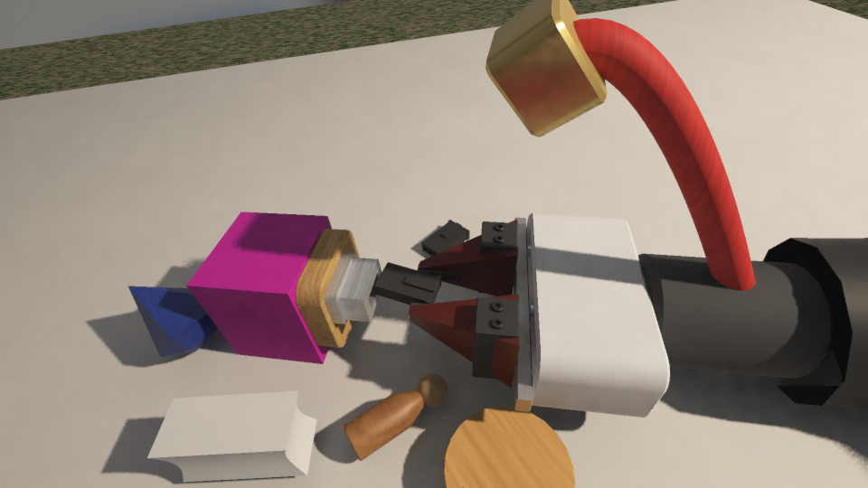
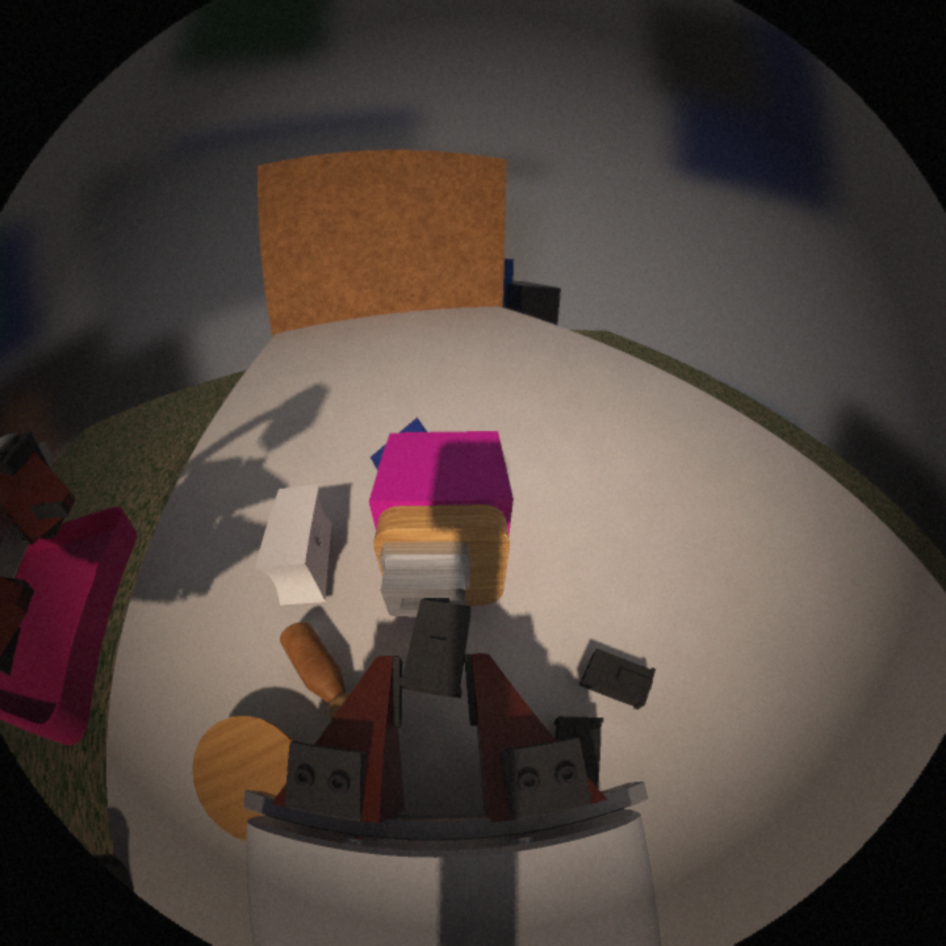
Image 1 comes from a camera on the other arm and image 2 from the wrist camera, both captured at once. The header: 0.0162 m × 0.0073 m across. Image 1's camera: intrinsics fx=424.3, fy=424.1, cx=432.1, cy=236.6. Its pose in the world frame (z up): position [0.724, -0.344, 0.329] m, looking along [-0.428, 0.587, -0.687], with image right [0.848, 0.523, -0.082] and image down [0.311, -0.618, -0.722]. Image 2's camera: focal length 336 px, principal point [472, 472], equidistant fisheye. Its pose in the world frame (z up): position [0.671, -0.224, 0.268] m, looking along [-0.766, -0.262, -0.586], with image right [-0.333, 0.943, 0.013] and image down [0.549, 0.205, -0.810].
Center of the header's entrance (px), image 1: [374, 290]
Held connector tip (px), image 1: [381, 277]
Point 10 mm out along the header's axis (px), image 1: [394, 291]
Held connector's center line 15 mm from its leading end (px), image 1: [410, 286]
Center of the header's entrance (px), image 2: [424, 603]
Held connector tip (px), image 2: [446, 606]
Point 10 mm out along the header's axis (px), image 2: [423, 631]
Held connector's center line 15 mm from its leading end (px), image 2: [437, 651]
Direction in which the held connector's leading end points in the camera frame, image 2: [0.13, -0.66, 0.74]
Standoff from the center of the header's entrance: 1.8 mm
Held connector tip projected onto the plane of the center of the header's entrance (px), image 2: [446, 602]
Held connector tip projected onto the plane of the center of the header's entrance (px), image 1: [377, 277]

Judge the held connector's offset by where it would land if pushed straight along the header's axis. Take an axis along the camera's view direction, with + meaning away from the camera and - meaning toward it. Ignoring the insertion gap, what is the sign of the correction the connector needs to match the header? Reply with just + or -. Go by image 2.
+

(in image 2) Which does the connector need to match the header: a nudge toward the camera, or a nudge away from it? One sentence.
It needs a nudge away from the camera.

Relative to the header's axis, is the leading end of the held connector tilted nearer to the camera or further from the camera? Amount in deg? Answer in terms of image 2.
7.1° nearer

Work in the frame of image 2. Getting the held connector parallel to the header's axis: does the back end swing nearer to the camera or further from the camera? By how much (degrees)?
7.1° nearer

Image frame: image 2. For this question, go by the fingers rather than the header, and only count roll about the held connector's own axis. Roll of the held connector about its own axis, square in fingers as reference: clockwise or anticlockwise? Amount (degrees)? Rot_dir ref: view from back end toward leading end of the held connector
0.7° anticlockwise

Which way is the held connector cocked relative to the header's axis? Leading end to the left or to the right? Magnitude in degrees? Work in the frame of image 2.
9.3° right

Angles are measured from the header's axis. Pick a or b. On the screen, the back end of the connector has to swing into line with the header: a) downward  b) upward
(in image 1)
b

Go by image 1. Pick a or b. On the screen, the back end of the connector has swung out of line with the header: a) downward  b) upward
a

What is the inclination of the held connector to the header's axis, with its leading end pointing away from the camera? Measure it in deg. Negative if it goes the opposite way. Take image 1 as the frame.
1.4
